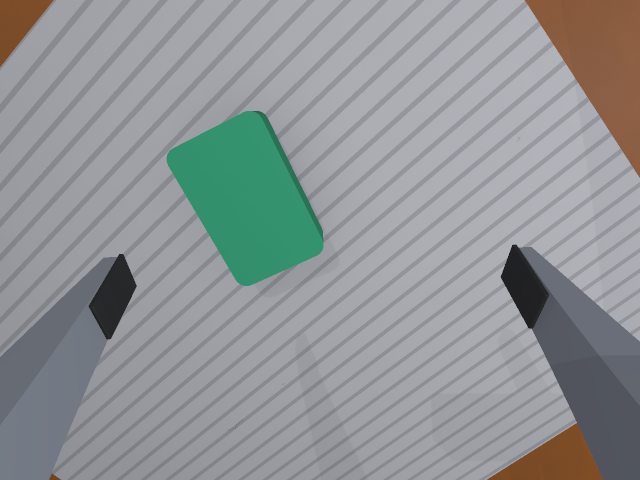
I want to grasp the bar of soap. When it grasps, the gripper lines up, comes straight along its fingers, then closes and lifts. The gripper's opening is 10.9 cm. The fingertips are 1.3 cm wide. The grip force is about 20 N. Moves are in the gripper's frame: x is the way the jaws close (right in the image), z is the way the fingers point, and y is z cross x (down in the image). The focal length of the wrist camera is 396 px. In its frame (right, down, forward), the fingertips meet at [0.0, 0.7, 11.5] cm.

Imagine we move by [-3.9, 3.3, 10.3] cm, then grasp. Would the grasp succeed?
Yes.
